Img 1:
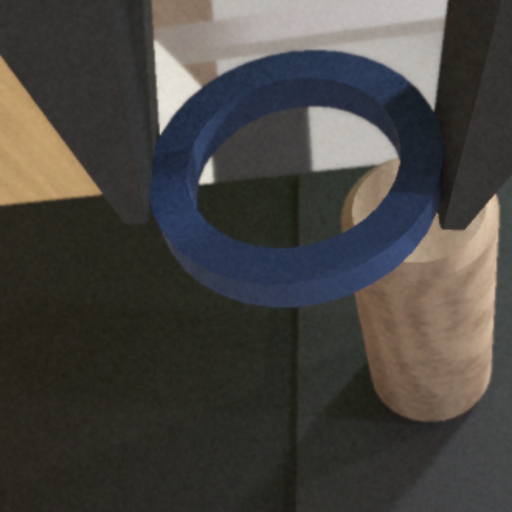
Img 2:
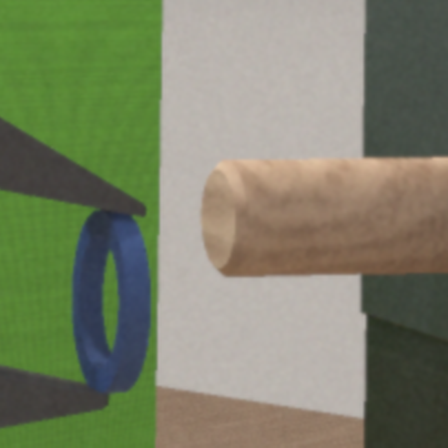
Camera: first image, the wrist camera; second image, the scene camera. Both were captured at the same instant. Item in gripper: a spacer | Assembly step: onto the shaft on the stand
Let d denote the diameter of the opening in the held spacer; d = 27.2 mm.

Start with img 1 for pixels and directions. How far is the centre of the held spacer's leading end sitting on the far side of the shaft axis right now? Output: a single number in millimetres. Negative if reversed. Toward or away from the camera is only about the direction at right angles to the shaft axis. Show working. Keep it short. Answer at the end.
Img 1: leading end at (297, 185), shaft at (418, 206)
Img 2: leading end at (122, 300), shaft at (217, 218)
Let g be the gap along the axis, d the offset away from img 1's camera, and s the offset to the right in img 1
s ≈ -16.5 mm
In img 1 it looks 4.3 mm out along the axis: 0.6 g + 0.8 d + 0.07 s = 4.3
In img 2 it looks 19.9 mm out along the axis: 0.94 g + 0.35 d = 19.9
Solving: g = 25.9 mm, d = -12.6 mm
Final answer: -12.6
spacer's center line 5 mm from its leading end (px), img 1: (292, 160)
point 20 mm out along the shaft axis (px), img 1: (411, 120)
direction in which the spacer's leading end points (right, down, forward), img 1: [0.18, 0.46, 0.87]
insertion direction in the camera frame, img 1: [0.19, 0.45, 0.87]
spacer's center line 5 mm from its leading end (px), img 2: (99, 300)
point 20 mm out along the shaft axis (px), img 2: (129, 220)
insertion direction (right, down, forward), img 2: [0.95, 0.02, 0.31]
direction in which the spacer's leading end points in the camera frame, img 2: [0.95, 0.04, 0.31]
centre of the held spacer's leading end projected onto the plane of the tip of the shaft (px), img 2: (239, 297)
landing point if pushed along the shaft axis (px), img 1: (324, 289)

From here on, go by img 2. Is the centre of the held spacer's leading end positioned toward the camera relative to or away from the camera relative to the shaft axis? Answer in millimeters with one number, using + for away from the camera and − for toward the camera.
-12.2

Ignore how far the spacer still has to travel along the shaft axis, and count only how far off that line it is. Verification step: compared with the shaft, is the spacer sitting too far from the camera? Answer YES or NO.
NO
